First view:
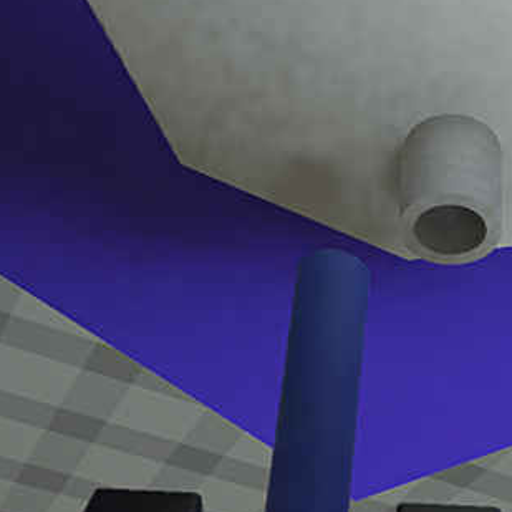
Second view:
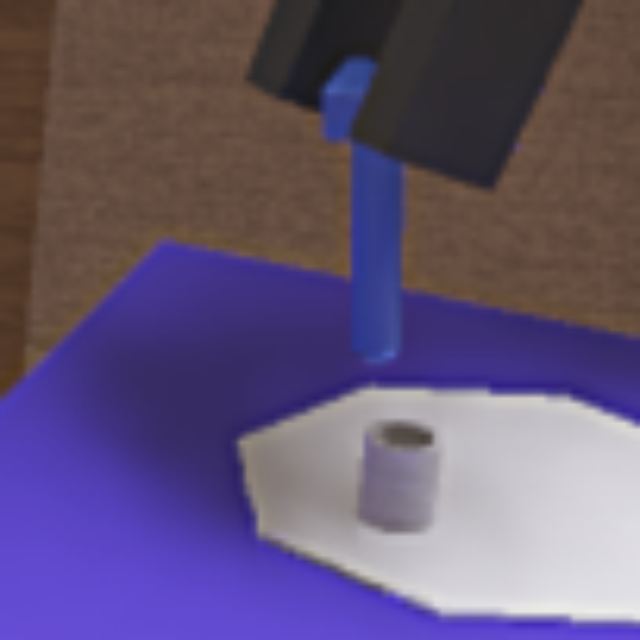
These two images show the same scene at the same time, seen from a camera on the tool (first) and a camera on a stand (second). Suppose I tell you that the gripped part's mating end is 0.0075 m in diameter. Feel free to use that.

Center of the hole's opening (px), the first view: (450, 230)
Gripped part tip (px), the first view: (334, 261)
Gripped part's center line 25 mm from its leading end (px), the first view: (309, 487)
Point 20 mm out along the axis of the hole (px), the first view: (446, 377)
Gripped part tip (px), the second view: (375, 353)
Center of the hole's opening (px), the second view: (406, 436)
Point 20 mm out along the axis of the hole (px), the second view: (422, 306)
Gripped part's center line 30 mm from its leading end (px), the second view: (377, 162)
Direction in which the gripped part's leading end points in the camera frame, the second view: [0.01, 0.91, 0.42]
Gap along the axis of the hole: 7.6 mm
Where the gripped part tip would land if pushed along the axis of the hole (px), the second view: (370, 402)
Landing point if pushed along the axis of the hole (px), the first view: (340, 209)
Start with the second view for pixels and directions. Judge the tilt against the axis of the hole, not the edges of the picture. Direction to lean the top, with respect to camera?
Away from the camera.
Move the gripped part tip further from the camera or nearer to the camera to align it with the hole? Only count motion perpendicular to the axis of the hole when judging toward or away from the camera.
Nearer
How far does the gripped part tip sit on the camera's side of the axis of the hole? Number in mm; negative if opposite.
-10.8
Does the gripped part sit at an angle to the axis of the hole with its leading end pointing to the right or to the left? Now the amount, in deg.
Right, 6°
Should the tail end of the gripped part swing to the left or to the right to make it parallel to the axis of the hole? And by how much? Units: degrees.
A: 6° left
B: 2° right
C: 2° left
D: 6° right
D
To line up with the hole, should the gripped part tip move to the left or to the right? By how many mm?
Right, 5.8 mm
